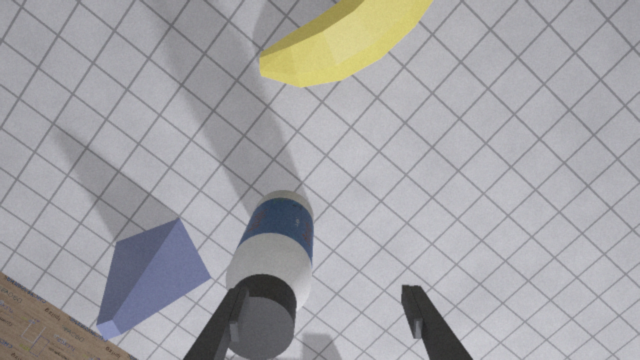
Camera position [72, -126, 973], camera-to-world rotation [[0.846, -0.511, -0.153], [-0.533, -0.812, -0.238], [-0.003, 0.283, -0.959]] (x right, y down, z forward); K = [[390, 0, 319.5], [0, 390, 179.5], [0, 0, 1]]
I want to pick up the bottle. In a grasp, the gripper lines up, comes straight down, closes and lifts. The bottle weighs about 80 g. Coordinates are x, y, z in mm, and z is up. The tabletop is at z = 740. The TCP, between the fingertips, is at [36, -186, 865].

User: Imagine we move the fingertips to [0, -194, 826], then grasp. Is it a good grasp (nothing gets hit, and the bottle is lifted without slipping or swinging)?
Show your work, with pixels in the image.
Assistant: Open fingertips: [207, 297] and [319, 295]
Their height above the table: 86 mm
Way in: clear.
The fingers overlap it by 23 mm from their tips.
Width at the pads: 30 mm
Once gripped, the pads press on it about 20° from head-on.
Weight: about 80 g
Center of mass: [275, 254], 1 mm horizontally from the middle of where it's gripped
The pads can hold that.
Answer: Yes.
